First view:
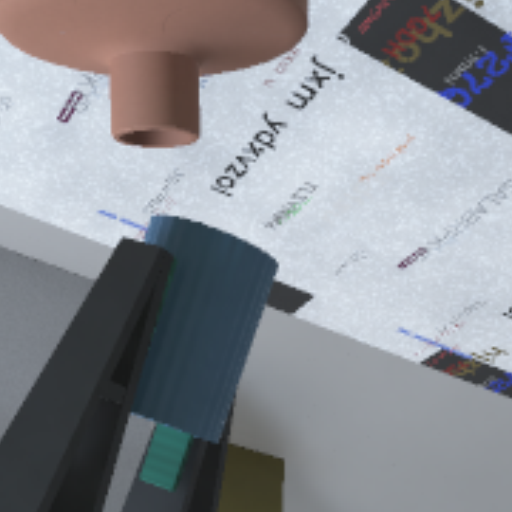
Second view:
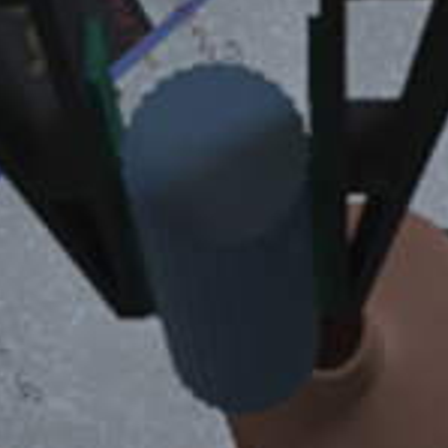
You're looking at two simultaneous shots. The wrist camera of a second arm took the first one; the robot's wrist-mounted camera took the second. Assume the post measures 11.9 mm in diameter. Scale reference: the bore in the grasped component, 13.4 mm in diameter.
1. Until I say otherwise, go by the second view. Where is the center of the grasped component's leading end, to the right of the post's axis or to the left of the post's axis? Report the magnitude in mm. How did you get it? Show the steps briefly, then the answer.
Leading end at x=244, y=340, post at x=328, y=330
Gap along the axis ≈ 12.8 mm
Pushed straight on, it lands at x=274, y=376
Its miss has a component of 54.8 px to the left
Scale that way ≈ 7.12 px/mm
Offset = 54.8 / 7.12 = 7.7 mm
=> 7.7 mm left

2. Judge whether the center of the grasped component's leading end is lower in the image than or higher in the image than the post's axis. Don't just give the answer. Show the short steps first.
Leading end at x=244, y=340, post at x=328, y=330
Gap along the axis ≈ 12.8 mm
Pushed straight on, it lands at x=274, y=376
Its miss has a component of 40.7 px toward the bottom of the picture
Scale that way ≈ 8.39 px/mm
Offset = 40.7 / 8.39 = 4.9 mm
=> Lower

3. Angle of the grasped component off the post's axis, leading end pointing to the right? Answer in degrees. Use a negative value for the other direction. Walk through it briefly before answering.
Leading end at x=244, y=340
20 mm back along its center line: x=223, y=209
If it were straight, that would be at x=183, y=269
The difference has a component of 37.6 px to the right
At about 8.83 px/mm, that's 37.6 / 8.83 = 4.3 mm
Its rear end leans asin(4.3 / 20) = 12° that way, so its leading end points to the left
=> -12

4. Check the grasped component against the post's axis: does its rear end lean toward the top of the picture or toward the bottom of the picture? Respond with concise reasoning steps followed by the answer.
Leading end at x=244, y=340
20 mm back along its center line: x=223, y=209
If it were straight, that would be at x=183, y=269
The difference has a component of 61.2 px toward the top of the picture
At about 10.87 px/mm, that's 61.2 / 10.87 = 5.6 mm
Its rear end leans asin(5.6 / 20) = 16° that way, so its leading end points toward the bottom of the picture
=> Up
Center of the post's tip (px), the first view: x=156, y=138
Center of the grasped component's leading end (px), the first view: x=215, y=242
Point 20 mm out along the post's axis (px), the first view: x=161, y=292
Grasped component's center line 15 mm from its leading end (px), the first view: x=181, y=344
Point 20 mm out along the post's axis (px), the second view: x=285, y=262
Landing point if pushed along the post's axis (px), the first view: x=213, y=146

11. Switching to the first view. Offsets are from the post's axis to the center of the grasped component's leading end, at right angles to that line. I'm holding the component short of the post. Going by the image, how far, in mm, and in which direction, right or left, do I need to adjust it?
7.7 mm, left

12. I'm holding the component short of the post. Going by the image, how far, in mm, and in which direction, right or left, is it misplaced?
7.7 mm, right
